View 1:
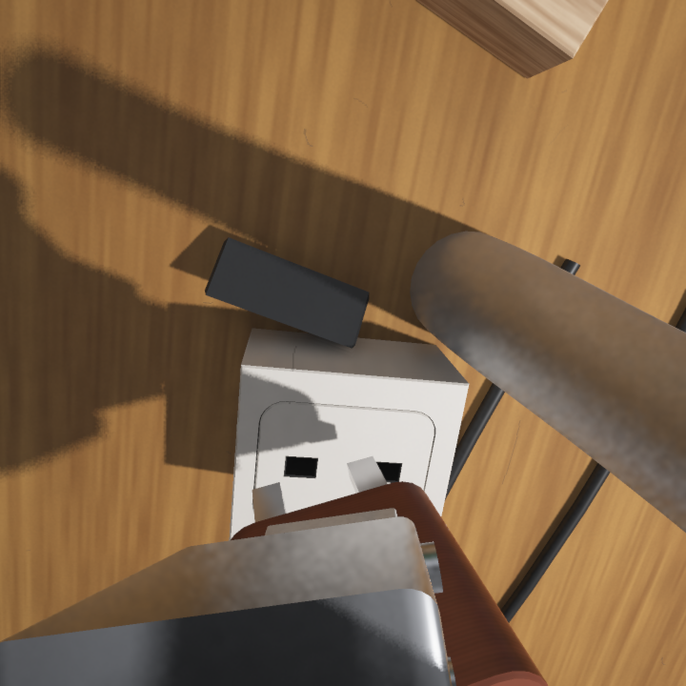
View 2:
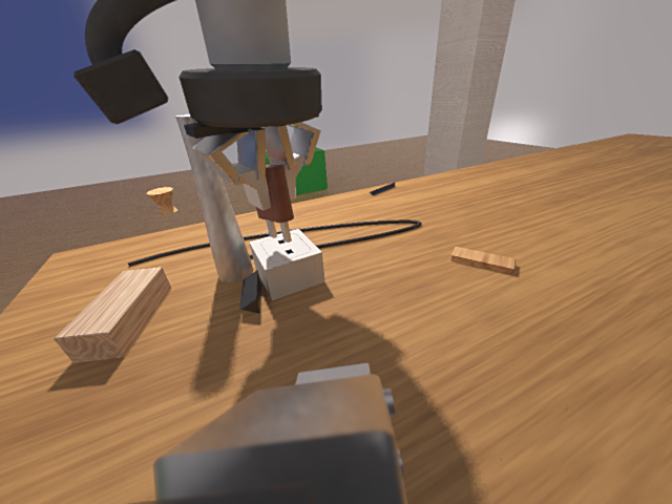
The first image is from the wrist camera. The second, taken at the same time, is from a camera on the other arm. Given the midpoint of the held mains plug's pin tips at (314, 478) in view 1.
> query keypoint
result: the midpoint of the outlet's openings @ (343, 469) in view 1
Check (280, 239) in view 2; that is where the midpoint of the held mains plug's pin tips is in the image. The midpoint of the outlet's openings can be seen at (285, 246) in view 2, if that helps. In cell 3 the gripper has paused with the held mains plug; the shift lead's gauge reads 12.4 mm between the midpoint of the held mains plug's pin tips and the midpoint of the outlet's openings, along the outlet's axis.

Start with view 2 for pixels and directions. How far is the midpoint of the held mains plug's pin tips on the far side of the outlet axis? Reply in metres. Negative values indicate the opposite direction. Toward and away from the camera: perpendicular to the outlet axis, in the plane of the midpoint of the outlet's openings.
-0.009
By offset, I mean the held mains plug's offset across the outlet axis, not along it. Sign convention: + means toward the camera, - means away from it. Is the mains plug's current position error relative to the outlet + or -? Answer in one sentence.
The error is +.
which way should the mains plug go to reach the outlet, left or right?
right
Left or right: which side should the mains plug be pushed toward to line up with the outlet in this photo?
right
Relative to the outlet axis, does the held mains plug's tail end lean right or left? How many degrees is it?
left, 2°
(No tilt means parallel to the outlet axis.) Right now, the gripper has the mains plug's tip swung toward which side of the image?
Right
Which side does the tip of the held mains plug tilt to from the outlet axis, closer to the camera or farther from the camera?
closer
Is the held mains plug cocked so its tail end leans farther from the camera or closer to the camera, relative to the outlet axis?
farther
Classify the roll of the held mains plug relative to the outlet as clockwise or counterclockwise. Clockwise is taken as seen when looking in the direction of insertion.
counterclockwise
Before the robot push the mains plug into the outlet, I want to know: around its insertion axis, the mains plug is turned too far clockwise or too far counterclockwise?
Too far counterclockwise
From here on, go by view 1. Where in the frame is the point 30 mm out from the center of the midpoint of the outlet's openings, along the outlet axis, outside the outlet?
(356, 551)
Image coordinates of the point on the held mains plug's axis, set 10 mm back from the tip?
(322, 505)
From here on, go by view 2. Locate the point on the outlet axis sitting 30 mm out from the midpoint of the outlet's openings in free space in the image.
(279, 215)
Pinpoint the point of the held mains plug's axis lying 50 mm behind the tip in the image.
(267, 179)
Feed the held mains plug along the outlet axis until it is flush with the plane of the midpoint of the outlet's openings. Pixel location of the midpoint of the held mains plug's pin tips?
(282, 252)
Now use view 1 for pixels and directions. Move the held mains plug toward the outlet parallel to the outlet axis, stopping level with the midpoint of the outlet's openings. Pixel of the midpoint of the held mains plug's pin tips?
(313, 450)
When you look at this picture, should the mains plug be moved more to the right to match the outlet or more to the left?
right
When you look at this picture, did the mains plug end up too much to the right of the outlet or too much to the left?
left
